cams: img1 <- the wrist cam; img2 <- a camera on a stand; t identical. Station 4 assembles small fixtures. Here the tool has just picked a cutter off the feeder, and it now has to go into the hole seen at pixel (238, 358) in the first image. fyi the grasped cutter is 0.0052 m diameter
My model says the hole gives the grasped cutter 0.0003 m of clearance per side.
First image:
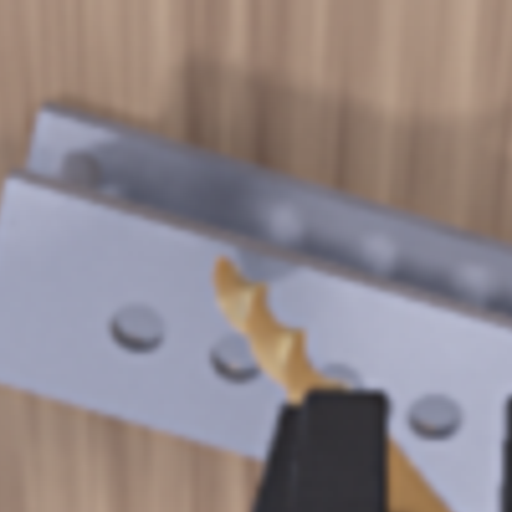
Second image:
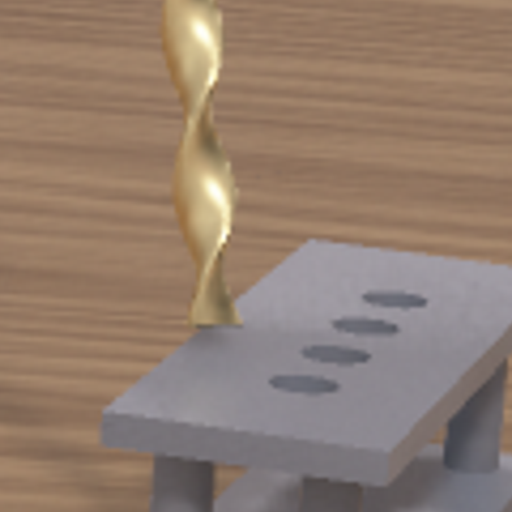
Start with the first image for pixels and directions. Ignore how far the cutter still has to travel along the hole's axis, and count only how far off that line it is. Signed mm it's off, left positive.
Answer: 2 mm
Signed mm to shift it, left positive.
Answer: -2 mm
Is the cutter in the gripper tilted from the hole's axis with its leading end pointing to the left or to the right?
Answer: left
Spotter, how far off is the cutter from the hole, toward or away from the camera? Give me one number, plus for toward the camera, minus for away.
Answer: +10 mm
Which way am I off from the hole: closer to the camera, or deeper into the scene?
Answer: Closer to the camera.
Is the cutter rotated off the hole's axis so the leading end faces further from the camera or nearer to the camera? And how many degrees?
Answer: 12 degrees further
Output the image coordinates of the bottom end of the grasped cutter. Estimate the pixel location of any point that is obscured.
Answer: [230, 278]
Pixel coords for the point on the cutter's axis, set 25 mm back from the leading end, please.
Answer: [298, 367]
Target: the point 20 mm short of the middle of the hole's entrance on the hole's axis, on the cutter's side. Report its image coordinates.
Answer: [216, 463]
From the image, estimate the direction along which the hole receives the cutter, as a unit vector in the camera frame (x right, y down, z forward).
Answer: [0.09, -0.56, 0.83]
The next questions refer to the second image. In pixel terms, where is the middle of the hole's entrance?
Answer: [335, 354]
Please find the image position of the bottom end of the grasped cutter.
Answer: [214, 325]
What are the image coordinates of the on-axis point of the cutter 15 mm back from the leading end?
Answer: [200, 144]
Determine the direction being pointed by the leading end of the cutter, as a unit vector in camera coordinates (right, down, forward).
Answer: [0.08, 0.99, -0.13]
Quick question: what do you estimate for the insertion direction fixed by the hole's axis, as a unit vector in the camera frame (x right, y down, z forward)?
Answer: [-0.08, 0.98, 0.21]
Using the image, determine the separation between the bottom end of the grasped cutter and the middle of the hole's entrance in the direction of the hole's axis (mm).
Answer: 2
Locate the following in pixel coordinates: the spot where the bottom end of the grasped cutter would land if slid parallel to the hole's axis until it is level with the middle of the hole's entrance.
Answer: [212, 348]
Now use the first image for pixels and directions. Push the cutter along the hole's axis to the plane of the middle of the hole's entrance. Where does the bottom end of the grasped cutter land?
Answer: [232, 269]
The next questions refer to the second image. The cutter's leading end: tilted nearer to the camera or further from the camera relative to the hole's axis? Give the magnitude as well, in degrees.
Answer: 20 degrees nearer
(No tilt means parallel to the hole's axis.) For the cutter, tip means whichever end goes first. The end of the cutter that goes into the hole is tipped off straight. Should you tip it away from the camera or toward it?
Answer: away
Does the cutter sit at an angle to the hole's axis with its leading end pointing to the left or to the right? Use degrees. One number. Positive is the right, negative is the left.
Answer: +9
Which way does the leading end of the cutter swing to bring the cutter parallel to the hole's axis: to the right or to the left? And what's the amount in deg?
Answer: 9 degrees left
